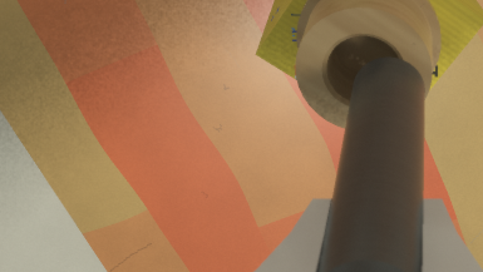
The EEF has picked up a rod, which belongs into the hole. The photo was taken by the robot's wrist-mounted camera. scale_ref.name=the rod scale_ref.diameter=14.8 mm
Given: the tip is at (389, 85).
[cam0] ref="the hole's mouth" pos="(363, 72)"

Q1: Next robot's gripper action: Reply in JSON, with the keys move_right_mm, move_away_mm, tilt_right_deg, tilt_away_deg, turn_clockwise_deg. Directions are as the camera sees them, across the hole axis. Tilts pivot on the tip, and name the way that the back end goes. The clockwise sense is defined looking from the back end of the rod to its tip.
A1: {"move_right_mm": -5.6, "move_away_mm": -2.2, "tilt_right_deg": 0, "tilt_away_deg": 0, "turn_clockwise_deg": 0}
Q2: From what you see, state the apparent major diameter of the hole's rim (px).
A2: 76
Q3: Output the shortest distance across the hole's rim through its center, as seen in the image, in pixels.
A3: 68
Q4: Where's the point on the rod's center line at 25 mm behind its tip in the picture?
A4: (383, 147)
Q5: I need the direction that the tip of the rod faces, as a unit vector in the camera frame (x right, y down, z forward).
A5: [0.00, -0.50, 0.87]
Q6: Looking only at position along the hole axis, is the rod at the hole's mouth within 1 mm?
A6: Yes
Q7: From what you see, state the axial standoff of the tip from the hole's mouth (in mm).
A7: 0
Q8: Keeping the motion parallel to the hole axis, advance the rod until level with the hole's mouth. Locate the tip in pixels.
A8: (389, 85)
